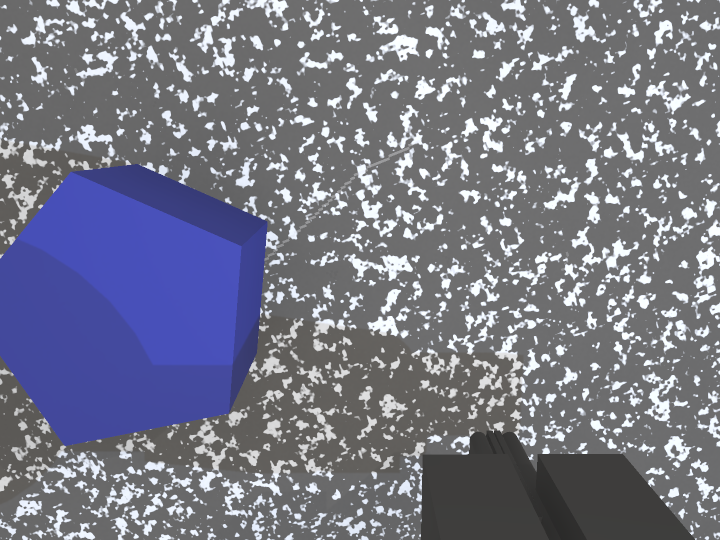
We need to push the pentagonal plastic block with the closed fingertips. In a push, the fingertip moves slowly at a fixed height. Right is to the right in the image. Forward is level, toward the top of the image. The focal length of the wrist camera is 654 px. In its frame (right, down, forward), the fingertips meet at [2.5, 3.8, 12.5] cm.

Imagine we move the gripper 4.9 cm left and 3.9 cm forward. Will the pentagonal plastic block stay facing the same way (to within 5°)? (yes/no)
no

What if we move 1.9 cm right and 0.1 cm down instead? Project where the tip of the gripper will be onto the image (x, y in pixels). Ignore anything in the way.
[589, 466]

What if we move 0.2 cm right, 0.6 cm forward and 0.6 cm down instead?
[496, 427]

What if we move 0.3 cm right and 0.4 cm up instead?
[510, 481]
